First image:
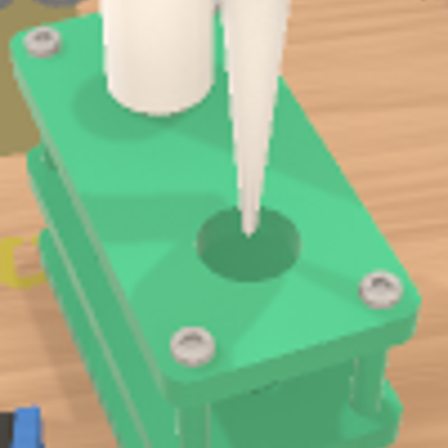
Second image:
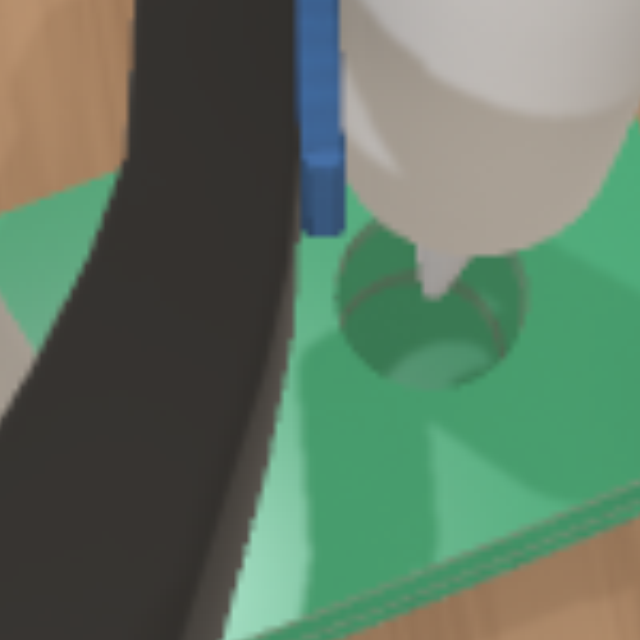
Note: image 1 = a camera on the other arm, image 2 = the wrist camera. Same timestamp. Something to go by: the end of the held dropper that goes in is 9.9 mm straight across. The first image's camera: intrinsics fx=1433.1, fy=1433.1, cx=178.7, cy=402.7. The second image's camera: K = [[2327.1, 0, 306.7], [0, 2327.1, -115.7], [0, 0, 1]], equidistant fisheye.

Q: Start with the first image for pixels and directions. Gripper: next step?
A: It's lined up and straight, so slide it straight in.
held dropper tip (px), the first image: x=249, y=229
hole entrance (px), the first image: x=248, y=243
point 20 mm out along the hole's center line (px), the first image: x=251, y=143
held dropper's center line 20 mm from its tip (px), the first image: x=251, y=128
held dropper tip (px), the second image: x=434, y=286
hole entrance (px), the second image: x=431, y=294
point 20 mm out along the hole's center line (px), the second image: x=444, y=238
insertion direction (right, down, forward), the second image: [0.01, 0.38, 0.93]
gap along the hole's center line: 3 mm
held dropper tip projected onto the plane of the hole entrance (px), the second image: x=432, y=294
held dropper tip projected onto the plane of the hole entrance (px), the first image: x=248, y=243
